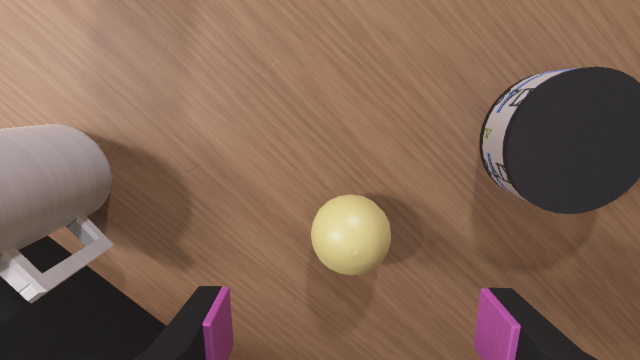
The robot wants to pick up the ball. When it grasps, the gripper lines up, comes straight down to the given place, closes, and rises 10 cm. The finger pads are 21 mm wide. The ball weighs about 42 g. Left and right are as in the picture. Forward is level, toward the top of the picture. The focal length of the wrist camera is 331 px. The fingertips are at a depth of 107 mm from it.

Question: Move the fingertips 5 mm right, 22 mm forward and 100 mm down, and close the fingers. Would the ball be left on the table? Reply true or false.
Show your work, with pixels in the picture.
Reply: Open fingertips: (282, 179) and (413, 179)
Their height above the table: 33 mm
Way in: clear.
Between the pads: nothing. They close 3 mm to the side of it.
Answer: true

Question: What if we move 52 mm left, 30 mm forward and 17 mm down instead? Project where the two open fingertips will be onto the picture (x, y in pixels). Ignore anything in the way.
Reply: (94, 209) and (316, 210)
